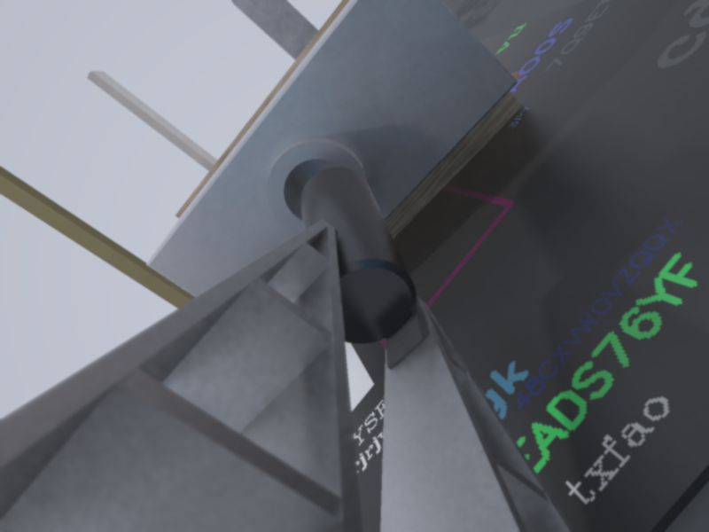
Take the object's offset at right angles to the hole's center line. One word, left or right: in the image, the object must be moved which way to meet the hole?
left
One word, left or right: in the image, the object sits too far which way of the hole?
right
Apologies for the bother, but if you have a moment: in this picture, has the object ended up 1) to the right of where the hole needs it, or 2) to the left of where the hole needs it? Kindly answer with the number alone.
1
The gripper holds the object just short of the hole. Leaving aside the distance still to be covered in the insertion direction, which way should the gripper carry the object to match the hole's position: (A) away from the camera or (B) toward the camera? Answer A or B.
A
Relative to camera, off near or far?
Near
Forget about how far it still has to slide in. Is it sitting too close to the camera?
Yes
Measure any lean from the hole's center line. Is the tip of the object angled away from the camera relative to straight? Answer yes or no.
no
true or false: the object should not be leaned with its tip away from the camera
false
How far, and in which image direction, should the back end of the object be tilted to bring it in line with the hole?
6° to the left
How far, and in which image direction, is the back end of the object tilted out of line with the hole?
6° to the right
